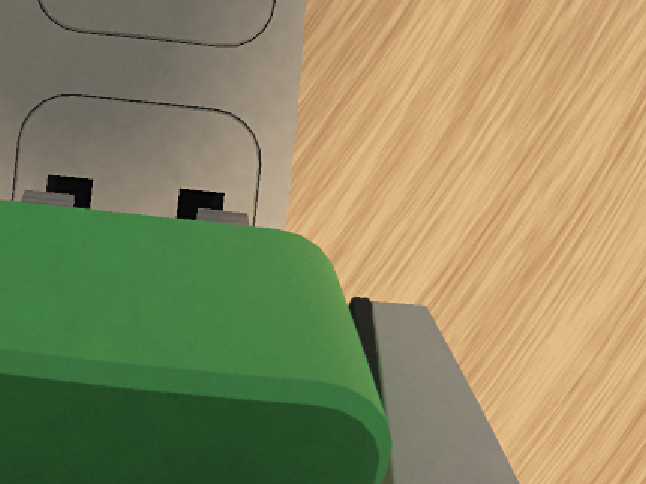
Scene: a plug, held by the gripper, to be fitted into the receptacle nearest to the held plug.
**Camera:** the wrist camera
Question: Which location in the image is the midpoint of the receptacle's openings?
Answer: [134, 199]

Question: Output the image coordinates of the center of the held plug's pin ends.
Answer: [134, 214]

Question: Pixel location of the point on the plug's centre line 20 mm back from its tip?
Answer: [129, 294]

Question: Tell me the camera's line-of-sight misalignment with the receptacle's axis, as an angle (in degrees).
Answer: 2

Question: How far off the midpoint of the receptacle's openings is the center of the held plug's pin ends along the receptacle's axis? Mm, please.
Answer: Hard to tell from nearly end-on: roughly 28 to 43 mm. A look from the side would settle it.

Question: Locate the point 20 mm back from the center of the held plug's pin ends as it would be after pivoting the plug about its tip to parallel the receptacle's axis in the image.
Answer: [136, 225]

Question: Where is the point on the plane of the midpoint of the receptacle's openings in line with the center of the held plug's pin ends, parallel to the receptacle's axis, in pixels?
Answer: [133, 202]

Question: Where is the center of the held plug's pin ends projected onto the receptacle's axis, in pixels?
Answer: [137, 210]

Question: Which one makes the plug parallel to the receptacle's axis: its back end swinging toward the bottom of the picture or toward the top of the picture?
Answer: Up

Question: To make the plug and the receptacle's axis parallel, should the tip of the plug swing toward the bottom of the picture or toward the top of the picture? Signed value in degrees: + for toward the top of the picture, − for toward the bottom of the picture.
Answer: -22

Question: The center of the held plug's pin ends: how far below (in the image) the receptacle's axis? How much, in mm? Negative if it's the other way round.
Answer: 0.5
